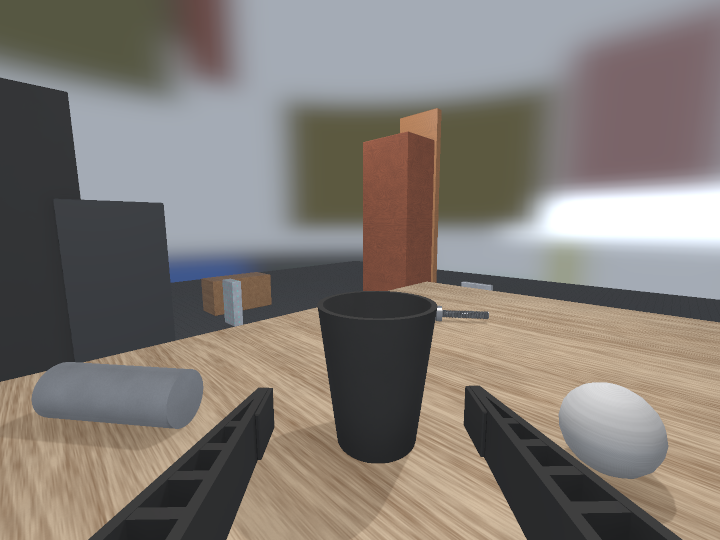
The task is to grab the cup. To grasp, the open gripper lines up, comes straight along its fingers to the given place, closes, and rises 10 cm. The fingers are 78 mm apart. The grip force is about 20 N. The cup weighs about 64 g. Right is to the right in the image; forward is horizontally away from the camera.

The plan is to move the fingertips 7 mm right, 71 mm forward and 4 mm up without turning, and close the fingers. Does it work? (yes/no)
yes
